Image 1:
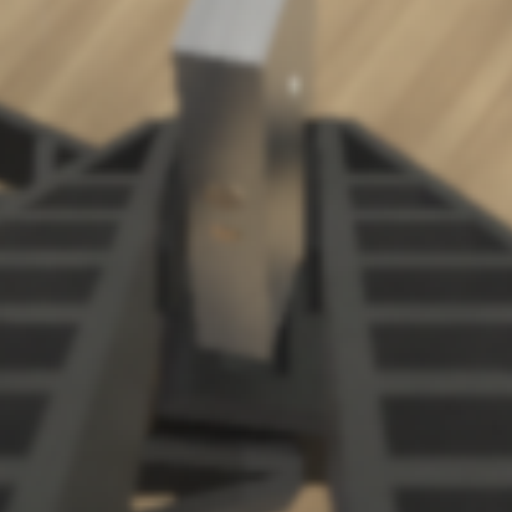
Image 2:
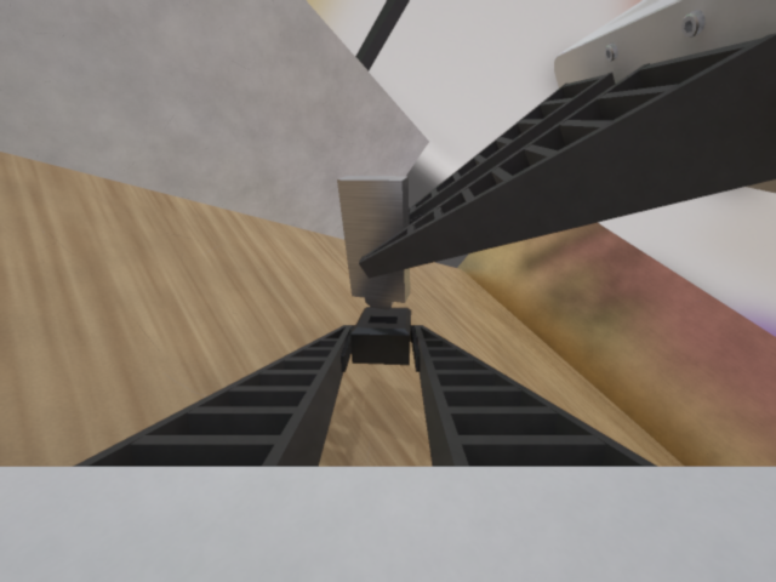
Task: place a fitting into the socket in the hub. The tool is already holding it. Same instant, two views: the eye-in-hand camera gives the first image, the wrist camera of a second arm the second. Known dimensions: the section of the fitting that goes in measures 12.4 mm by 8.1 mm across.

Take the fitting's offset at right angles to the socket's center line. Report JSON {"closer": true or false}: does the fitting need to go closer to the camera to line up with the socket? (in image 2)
{"closer": false}
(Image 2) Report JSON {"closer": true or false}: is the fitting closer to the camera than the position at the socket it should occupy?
{"closer": true}
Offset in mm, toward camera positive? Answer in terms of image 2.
1.3 mm
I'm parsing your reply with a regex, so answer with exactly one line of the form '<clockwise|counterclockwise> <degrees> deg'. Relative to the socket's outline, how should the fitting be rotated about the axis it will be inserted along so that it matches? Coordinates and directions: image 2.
counterclockwise 13 deg
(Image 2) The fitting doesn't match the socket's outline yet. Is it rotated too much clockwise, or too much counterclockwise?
It's rotated too much clockwise.
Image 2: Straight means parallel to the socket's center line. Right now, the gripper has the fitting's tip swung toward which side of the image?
Right
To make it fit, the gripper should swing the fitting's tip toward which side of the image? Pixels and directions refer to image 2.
Left
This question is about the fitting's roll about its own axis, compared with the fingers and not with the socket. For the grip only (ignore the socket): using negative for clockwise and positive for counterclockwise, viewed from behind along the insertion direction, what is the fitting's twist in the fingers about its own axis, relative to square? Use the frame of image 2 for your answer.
-13°
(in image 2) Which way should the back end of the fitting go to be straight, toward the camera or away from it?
Away from the camera, by 14°.
